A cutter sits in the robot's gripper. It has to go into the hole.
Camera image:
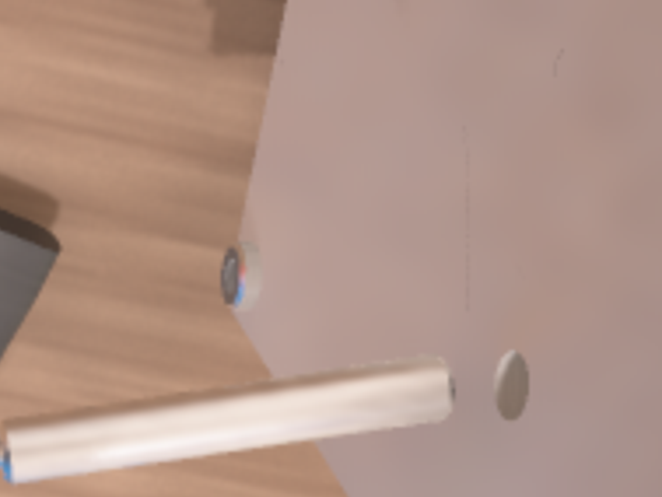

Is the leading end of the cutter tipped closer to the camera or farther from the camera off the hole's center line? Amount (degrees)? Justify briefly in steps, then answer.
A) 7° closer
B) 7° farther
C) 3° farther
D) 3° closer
If it were straight, the cutter would be seen about 65° from end-on
It's seen about 72° from end-on
Its back end leans 72 - 65 = 7° farther from the camera, so its leading end points closer to the camera
Answer: A

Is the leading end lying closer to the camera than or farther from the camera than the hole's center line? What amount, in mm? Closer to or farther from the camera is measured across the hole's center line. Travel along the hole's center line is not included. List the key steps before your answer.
Leading end at (444,386), hole at (511,386)
Gap along the axis ≈ 4.5 mm
Pushed straight in, it lands at (511,386)
Its miss has a component of 0.0 px farther from the camera
Scale that way ≈ 7.42 px/mm
Offset = 0.0 / 7.42 = 0.0 mm
Answer: 0.0 mm

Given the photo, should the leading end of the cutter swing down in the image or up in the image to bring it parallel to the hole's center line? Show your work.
Leading end at (444,386)
20 mm back along its center line: (140,432)
If it were straight, that would be at (145,386)
The difference has a component of 45.9 px down in the image
At about 15.15 px/mm, that's 45.9 / 15.15 = 3.0 mm
Its back end leans asin(3.0 / 20) = 9° that way, so its leading end points up in the image
Answer: Down
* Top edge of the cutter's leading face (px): (441,359)
